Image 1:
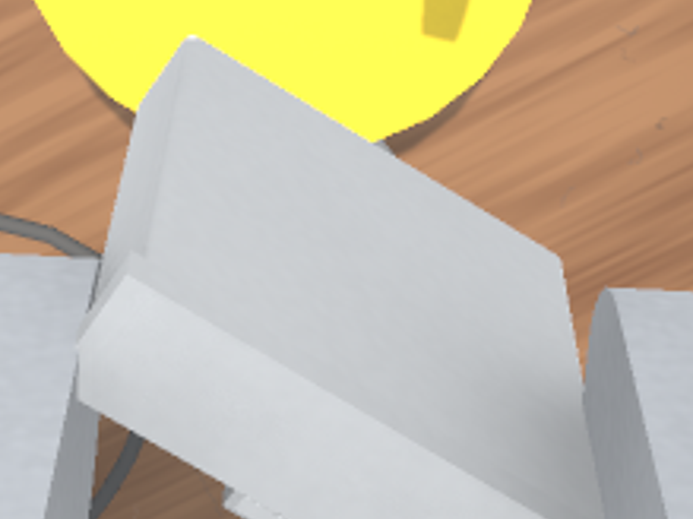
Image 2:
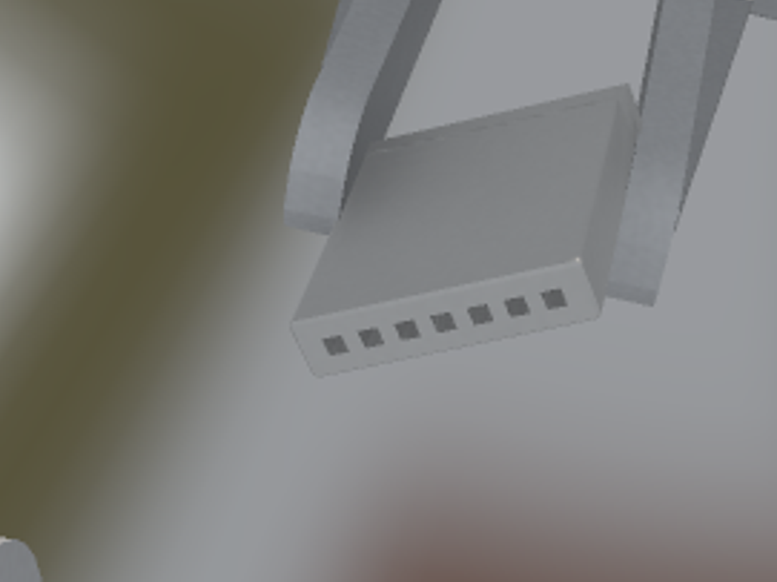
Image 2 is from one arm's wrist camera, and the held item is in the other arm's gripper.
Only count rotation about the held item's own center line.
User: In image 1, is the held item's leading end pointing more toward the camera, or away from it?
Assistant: away
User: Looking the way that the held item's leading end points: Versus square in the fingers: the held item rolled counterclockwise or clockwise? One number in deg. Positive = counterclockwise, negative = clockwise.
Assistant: -29.6
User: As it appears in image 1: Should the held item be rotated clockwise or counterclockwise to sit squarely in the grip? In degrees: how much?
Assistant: 29.6° counterclockwise
